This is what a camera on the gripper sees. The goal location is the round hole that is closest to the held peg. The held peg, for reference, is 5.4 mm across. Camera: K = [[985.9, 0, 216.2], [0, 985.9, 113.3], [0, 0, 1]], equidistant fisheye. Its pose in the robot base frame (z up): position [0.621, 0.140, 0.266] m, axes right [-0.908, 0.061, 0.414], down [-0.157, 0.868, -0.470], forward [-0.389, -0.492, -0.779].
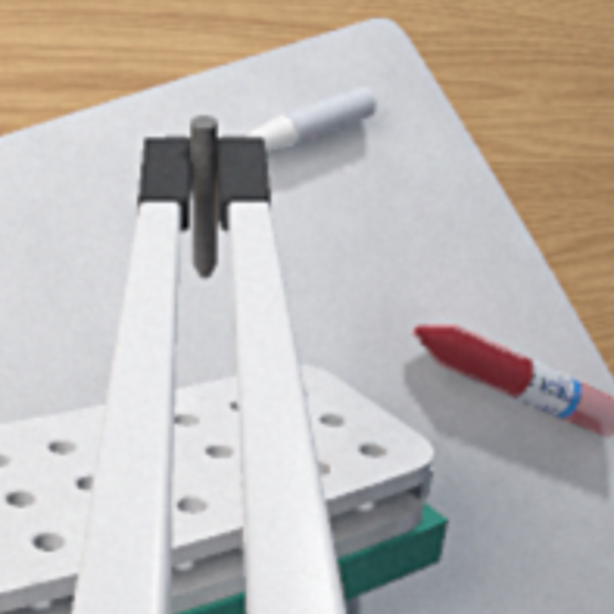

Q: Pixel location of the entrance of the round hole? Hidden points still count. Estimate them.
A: [191, 503]
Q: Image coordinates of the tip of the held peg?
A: [205, 275]
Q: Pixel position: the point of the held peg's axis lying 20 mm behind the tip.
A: [204, 193]
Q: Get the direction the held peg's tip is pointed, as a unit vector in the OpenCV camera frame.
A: [0.00, 0.89, 0.45]
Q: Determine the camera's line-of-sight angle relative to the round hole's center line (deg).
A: 54.7
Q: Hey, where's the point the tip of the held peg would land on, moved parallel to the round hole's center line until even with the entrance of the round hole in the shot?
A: [193, 501]
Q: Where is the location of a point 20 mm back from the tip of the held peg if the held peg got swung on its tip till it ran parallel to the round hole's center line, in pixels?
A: [210, 183]
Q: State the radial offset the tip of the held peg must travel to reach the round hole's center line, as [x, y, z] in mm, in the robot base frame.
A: [0.5, 0.4, 0.3]
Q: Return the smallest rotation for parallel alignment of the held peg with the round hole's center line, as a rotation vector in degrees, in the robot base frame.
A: [12, -3, -7]
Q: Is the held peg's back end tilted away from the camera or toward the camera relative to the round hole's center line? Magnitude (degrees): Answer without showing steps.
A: 14.5° toward
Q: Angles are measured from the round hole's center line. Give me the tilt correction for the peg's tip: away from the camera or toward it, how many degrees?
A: Toward the camera, 14.5°
